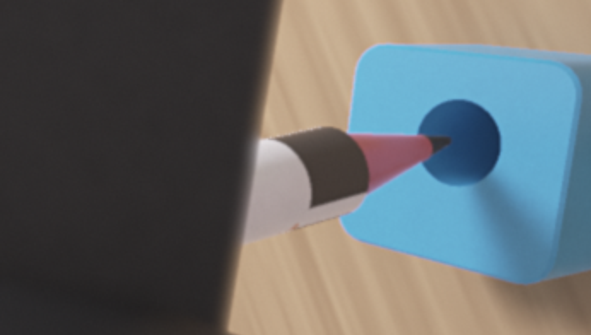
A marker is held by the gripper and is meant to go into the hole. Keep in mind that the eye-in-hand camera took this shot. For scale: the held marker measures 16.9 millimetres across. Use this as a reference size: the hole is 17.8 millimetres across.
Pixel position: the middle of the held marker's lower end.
x=447, y=140
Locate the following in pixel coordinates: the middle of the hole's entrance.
x=457, y=142
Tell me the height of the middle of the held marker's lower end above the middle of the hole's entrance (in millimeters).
2.3 mm
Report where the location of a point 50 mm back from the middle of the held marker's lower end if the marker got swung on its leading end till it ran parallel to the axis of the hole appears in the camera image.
x=290, y=153
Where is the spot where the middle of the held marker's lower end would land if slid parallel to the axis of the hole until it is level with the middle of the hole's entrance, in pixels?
x=454, y=139
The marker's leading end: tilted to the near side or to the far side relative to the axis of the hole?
Near side
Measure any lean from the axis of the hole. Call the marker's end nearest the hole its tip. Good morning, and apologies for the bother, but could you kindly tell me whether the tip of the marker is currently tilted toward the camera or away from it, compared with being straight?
Toward
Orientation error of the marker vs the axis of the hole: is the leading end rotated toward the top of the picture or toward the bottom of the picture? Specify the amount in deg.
Up, 6°
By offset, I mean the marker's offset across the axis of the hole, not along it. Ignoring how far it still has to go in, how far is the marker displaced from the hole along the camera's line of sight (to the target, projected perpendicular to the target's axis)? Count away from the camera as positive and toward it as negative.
+0.6 mm
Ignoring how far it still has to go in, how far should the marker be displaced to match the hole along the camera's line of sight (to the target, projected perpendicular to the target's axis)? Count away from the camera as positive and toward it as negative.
-0.6 mm
